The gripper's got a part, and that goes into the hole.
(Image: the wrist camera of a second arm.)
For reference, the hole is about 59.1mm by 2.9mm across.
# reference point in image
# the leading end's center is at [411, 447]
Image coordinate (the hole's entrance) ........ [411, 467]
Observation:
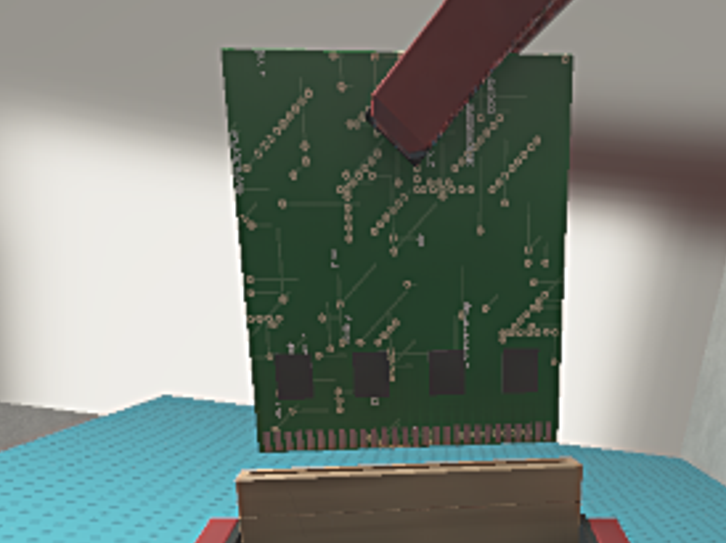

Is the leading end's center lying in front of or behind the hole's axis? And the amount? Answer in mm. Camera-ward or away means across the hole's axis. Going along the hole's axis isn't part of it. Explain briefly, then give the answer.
Leading end at [411, 447], hole at [411, 467]
Gap along the axis ≈ 2.3 mm
Pushed straight in, it lands at [411, 458]
Its miss has a component of 8.3 px away from the viewer
Scale that way ≈ 1.15 px/mm
Offset = 8.3 / 1.15 = 7.2 mm
Answer: 7.2 mm behind

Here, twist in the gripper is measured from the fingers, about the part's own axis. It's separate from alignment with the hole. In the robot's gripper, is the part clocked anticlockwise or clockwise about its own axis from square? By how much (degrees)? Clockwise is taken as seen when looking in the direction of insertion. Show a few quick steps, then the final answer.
Across its leading end, its midline runs from [264, 452] to [552, 441]
Square in the fingers, that would run from [264, 452] to [552, 441]
So it's rolled about 0°
Answer: 0°
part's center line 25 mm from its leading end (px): [407, 312]
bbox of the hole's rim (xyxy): [247, 459, 570, 475]
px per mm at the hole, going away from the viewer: 1.2
